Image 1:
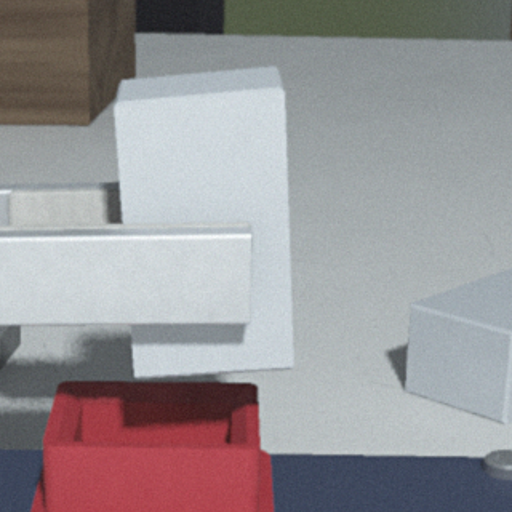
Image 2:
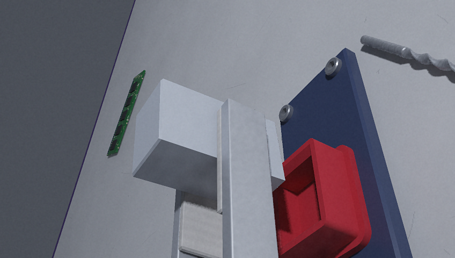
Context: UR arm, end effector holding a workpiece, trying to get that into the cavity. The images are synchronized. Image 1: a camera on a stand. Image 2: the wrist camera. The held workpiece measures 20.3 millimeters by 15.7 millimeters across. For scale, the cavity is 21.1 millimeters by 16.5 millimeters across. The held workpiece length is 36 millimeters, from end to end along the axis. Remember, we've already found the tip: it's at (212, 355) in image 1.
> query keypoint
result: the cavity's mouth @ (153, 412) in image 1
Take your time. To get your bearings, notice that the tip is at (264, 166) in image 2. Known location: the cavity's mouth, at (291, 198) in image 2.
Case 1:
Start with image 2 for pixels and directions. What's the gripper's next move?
Tilt the workpiece's tail end 3 degrees up in the image and 2 degrees away from the camera, pivoting on its tip. Shift the workpiece 5.5 mm down in the image and 5.6 mm towards the camera. Then slide it straight in.
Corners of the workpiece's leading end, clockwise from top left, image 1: (142, 341), (283, 332), (289, 369), (138, 378)
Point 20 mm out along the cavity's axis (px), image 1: (153, 271)
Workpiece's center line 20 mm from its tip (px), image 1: (204, 208)
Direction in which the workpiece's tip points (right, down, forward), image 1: [0.11, 0.91, 0.39]
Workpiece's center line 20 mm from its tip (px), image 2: (202, 145)
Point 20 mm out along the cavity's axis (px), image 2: (229, 174)
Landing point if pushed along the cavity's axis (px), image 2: (288, 176)
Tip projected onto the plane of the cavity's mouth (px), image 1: (212, 412)
